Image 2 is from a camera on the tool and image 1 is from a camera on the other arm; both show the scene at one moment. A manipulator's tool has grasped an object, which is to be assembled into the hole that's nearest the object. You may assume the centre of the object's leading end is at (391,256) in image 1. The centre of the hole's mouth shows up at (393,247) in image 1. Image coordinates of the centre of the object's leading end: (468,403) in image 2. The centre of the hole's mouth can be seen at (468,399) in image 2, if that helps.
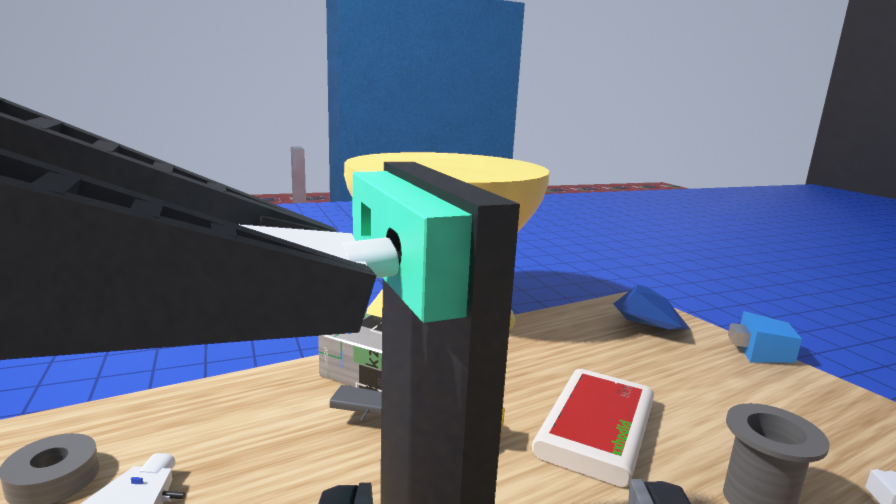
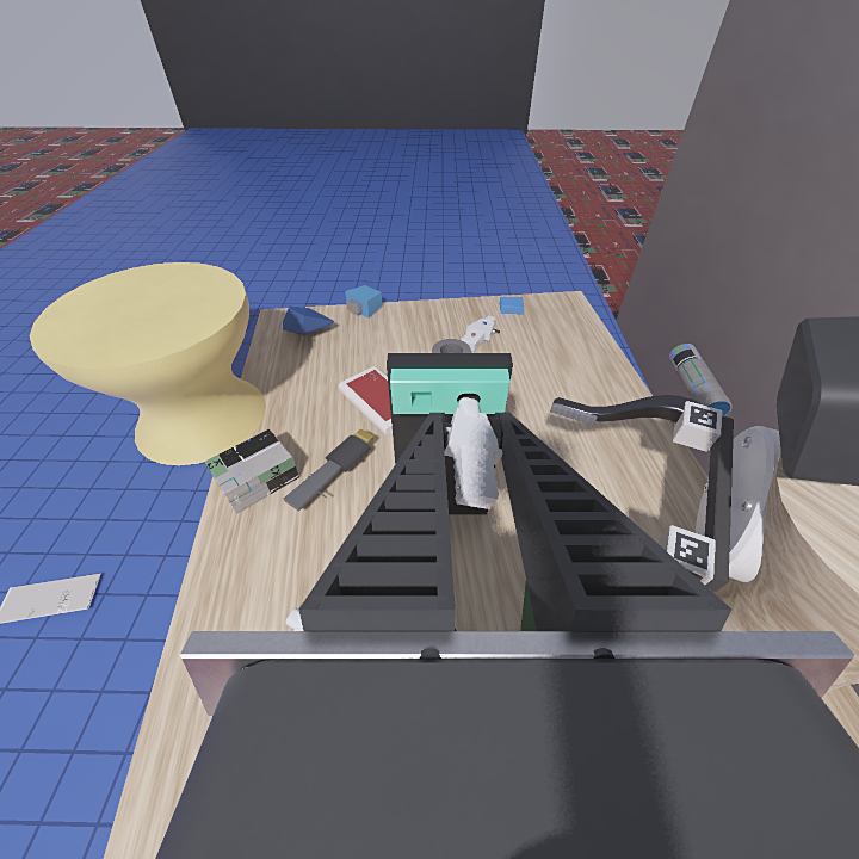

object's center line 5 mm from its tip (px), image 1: (368,259)
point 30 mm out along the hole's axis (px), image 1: (234,259)
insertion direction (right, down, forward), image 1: [0.92, -0.08, 0.39]
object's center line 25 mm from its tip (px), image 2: (472,447)
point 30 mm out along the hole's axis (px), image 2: (473,451)
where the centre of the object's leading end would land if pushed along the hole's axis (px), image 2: (468,402)
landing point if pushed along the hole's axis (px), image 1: (393,256)
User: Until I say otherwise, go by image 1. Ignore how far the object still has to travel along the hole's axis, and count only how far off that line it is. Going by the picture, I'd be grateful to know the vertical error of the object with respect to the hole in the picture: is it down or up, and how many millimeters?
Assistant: Down, 1.8 mm
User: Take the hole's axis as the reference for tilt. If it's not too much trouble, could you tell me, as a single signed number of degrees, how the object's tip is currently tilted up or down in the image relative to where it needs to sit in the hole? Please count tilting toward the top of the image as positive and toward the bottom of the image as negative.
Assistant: +2°
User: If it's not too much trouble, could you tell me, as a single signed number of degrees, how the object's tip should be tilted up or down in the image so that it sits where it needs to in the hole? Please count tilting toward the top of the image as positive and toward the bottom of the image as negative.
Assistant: -2°
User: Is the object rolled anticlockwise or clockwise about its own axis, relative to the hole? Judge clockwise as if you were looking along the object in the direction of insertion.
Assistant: clockwise
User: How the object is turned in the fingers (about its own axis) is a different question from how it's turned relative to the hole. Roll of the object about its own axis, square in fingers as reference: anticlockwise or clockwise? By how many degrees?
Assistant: 18° clockwise
